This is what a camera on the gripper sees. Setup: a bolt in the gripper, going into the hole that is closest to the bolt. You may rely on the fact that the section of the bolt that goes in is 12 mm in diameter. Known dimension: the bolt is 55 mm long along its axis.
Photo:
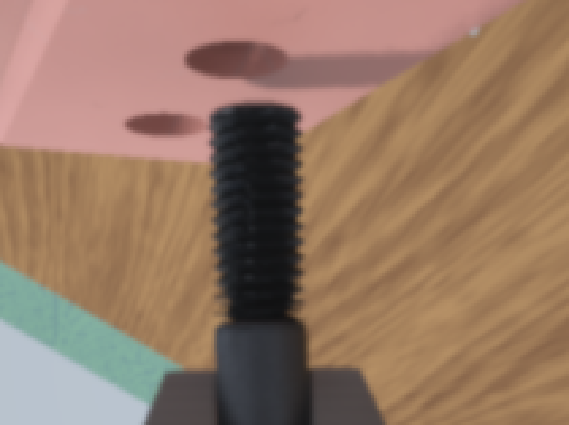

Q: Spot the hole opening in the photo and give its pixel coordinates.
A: [236, 60]

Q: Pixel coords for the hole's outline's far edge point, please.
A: [237, 78]

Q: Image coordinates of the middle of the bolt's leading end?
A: [255, 114]

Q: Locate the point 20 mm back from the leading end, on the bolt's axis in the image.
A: [259, 275]

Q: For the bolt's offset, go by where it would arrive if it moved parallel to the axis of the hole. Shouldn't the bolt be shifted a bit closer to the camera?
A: Yes

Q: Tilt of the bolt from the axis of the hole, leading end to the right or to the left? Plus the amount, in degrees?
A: 0°

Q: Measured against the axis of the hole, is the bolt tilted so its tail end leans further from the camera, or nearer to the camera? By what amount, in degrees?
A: 1° further

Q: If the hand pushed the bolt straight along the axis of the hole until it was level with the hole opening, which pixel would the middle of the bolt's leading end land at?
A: [254, 75]

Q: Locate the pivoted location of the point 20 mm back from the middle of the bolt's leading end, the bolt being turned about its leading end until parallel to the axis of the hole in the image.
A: [258, 275]

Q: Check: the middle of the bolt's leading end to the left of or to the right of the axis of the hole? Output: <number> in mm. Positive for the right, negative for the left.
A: 2

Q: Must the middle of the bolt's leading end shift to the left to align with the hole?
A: yes
